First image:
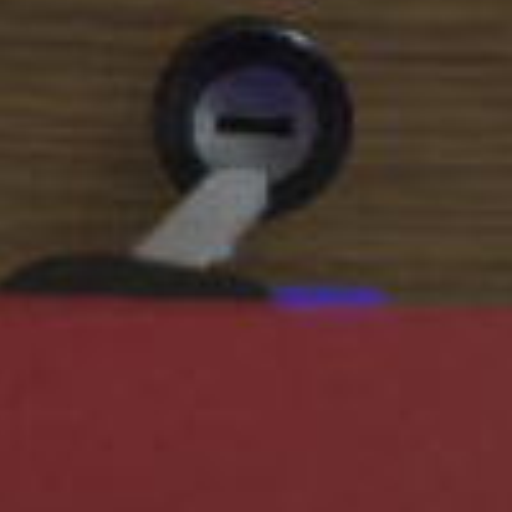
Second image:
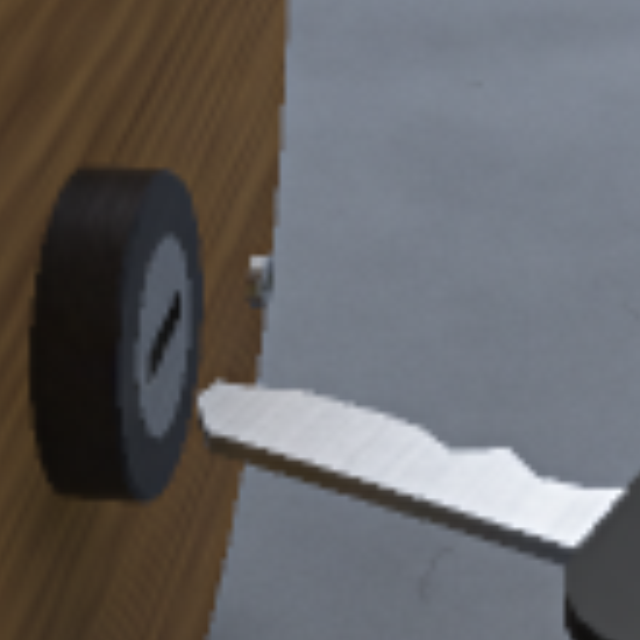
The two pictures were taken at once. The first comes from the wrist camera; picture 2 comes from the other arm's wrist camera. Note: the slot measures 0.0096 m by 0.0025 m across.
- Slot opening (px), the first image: (254, 126)
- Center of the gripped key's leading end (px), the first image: (254, 176)
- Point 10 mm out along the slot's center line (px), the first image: (262, 151)
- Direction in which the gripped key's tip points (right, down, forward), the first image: [0.33, -0.31, 0.89]
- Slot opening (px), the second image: (163, 336)
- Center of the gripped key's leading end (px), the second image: (207, 400)
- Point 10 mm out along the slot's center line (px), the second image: (298, 345)
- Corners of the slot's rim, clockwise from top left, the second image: (177, 288), (180, 316), (149, 386), (146, 358)
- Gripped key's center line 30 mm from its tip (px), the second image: (571, 514)
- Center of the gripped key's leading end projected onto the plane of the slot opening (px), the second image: (169, 398)
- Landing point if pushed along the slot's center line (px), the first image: (252, 169)
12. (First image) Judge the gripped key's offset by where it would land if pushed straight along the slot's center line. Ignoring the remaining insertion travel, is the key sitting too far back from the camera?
Yes.
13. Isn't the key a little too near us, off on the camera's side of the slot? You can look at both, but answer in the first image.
No
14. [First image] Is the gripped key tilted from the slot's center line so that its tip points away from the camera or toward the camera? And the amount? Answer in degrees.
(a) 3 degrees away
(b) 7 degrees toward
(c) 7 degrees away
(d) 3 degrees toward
c
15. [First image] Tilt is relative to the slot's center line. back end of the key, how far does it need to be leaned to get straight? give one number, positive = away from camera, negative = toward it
+7°
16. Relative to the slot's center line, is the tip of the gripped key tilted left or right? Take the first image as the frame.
Right
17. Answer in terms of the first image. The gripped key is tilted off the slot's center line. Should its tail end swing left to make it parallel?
No
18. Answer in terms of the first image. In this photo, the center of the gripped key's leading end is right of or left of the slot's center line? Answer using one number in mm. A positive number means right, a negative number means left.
-1.8
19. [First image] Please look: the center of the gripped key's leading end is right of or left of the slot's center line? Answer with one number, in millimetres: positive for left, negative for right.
1.8
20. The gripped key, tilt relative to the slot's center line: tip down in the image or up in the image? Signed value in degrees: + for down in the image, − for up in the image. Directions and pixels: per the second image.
-11
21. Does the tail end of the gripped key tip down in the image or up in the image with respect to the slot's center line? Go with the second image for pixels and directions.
Down
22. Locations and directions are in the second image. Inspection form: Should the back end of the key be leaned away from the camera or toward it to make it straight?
The back end should be leaned 17° away from the camera.
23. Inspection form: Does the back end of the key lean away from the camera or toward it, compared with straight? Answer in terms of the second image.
The back end leans 17° toward the camera.
